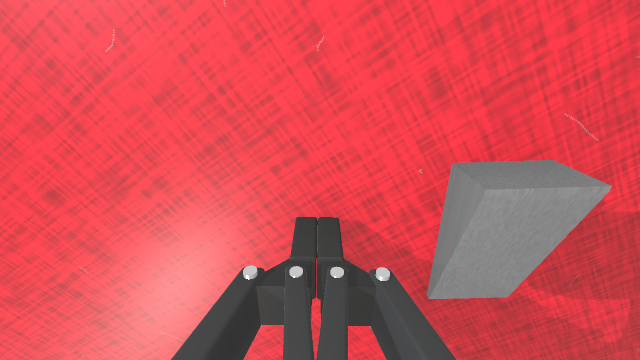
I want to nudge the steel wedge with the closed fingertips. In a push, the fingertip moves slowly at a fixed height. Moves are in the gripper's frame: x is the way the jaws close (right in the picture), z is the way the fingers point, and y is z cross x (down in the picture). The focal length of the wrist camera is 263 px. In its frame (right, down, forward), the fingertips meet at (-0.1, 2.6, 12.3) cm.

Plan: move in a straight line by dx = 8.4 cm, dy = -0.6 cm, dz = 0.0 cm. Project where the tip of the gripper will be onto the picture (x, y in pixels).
(500, 228)

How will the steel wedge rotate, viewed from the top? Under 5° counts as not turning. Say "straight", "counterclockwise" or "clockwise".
straight
